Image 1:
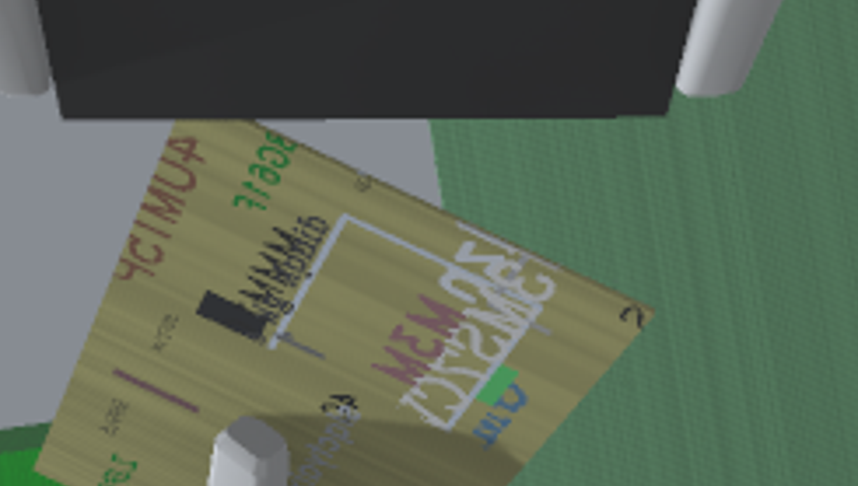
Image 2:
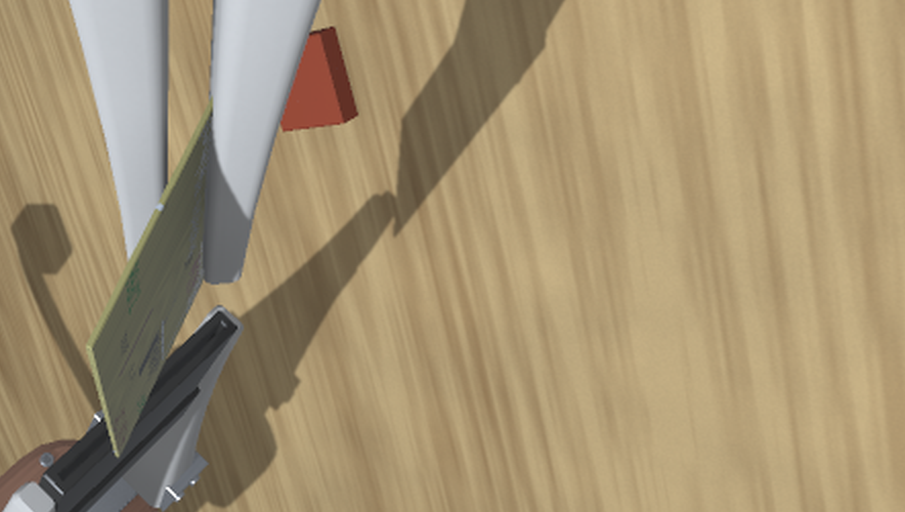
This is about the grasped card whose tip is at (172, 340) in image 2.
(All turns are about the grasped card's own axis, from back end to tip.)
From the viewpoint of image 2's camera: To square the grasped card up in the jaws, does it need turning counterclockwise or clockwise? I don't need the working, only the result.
counterclockwise
